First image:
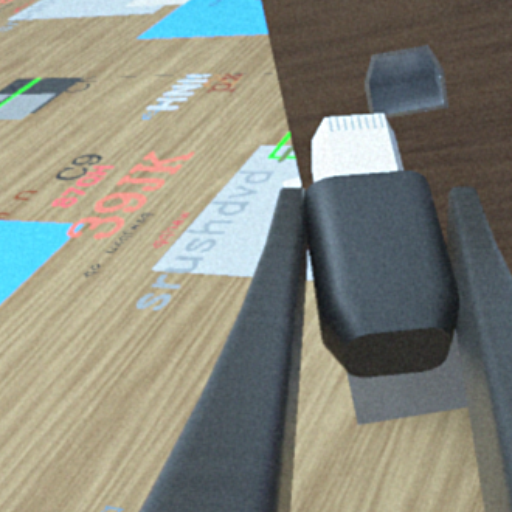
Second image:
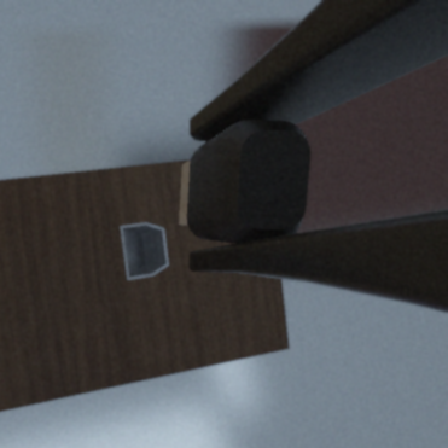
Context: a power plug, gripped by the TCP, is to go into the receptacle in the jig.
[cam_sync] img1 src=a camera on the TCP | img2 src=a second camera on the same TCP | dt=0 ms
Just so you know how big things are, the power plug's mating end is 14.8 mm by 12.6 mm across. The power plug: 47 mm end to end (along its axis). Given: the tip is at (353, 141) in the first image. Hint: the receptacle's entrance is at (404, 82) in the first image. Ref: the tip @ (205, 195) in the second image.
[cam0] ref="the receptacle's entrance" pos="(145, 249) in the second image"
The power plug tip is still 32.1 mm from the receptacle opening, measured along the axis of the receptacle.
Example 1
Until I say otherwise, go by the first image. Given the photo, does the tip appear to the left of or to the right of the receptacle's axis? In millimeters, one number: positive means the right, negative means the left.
-12.0

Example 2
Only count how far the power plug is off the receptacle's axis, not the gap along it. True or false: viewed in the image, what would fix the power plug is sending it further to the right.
True

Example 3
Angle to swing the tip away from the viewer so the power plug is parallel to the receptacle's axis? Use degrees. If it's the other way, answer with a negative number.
+17.8

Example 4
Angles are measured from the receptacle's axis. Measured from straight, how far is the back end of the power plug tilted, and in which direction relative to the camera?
17.8°, away from the camera

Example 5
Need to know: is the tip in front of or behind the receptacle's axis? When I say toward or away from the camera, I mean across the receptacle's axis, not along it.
in front

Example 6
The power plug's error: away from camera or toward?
Toward the camera.

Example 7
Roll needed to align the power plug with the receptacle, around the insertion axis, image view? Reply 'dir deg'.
ccw 9.4

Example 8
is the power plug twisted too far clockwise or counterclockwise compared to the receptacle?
clockwise
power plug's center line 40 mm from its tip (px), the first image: (389, 316)
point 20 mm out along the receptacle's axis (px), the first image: (414, 121)
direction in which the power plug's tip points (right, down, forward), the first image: [-0.14, -0.71, 0.69]
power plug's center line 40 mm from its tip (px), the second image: (259, 183)
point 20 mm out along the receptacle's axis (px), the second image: (175, 247)
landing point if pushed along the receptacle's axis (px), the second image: (151, 209)
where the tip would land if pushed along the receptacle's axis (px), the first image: (345, 76)

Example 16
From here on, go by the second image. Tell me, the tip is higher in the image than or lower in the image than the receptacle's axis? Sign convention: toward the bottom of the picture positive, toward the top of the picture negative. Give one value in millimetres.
-11.9

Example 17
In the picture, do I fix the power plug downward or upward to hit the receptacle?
Fix it downward in the picture.
